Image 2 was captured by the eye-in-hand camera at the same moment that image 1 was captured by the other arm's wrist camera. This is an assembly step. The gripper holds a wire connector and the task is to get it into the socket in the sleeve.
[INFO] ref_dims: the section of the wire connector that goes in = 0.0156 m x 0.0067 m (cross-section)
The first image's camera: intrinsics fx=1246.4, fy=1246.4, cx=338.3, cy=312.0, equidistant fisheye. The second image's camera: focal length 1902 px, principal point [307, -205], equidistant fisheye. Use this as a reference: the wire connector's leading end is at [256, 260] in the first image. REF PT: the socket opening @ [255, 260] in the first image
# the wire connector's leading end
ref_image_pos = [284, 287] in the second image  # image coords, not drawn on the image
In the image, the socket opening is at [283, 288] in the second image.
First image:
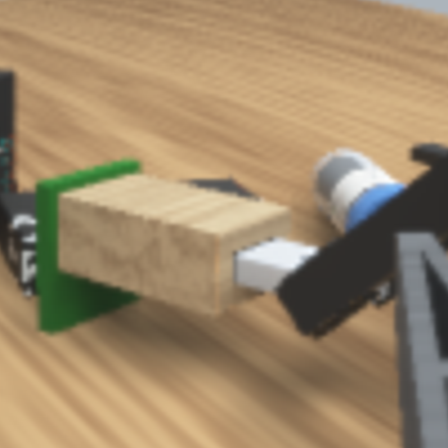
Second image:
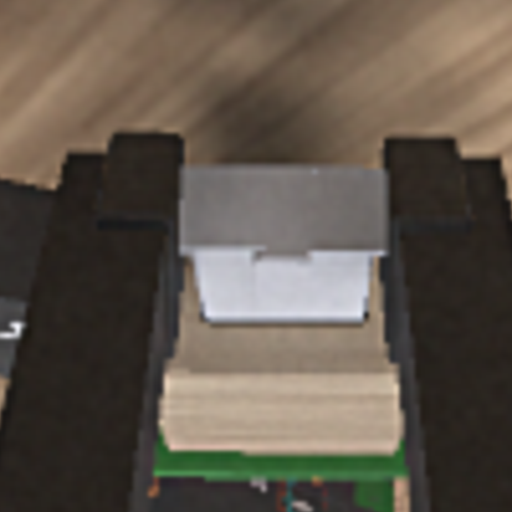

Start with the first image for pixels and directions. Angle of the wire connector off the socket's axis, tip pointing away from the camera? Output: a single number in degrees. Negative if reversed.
-0.3
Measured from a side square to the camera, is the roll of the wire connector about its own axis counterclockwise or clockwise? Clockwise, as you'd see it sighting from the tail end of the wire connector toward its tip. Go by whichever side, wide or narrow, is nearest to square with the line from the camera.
Counterclockwise
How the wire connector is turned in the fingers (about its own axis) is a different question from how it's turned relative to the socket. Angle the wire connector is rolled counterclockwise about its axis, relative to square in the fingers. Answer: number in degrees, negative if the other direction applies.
0.0
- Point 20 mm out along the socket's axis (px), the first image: [332, 280]
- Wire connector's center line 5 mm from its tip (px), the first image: [274, 265]
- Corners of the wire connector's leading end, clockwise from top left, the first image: [234, 254], [277, 238], [276, 267], [234, 284]
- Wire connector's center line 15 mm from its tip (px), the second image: [283, 248]
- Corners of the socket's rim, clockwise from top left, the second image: [201, 250], [367, 252], [367, 325], [199, 323]
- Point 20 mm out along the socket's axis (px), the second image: [284, 233]
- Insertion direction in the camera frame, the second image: [-0.01, 0.48, 0.88]
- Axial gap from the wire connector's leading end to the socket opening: 0.2 mm
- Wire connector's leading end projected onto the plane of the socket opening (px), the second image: [284, 288]
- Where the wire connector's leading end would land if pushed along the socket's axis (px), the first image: [255, 260]
